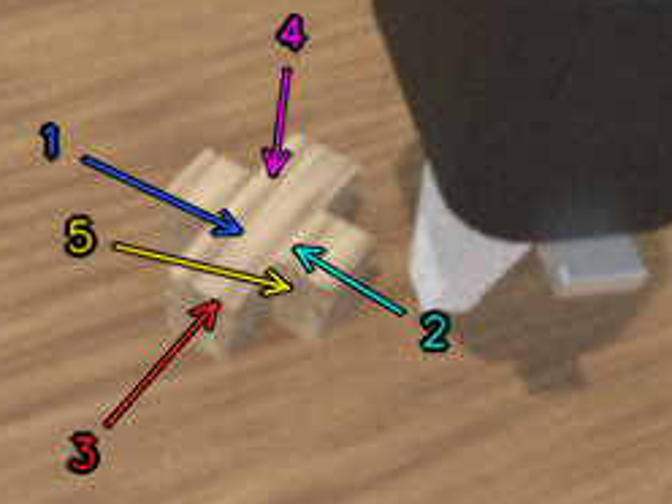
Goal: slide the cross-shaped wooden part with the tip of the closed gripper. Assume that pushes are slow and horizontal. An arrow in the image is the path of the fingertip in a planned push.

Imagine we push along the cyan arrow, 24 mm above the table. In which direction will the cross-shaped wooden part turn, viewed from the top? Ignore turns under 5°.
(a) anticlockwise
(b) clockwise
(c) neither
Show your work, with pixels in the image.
The push goes from (401, 312) to (297, 249).
In the image, it goes mostly left.
The center of mass is at (262, 246). Projected to the push's height, it's at (264, 229).
The push's line passes through the center of mass.
Pushing left, through the center of mass, slides it with almost no turn.
Answer: c
